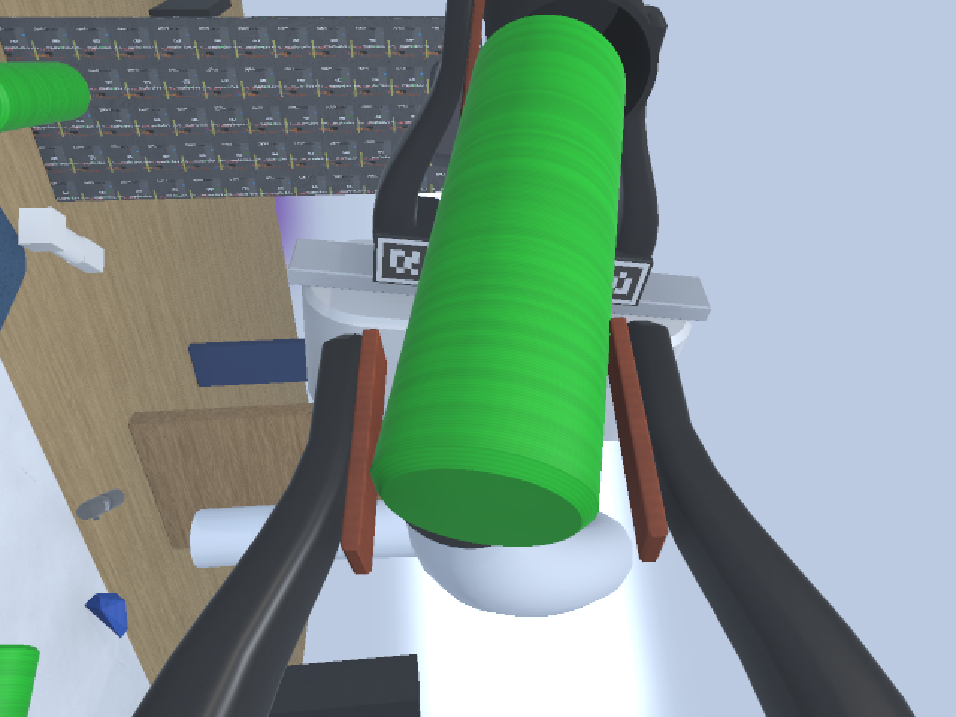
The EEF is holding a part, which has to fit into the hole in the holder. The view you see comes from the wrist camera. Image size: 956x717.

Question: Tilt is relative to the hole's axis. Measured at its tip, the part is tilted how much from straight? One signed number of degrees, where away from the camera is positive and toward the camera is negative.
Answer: -3°
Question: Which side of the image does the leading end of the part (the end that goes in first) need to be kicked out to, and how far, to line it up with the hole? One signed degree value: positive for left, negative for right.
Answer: 11°
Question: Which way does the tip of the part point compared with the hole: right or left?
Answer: Right
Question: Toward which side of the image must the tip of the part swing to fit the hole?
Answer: Left
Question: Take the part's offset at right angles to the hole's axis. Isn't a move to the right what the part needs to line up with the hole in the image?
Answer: Yes
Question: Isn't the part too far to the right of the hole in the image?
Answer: No
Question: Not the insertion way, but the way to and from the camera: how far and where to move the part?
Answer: 2.1 mm farther from the camera
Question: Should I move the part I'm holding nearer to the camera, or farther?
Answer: I should move it farther.
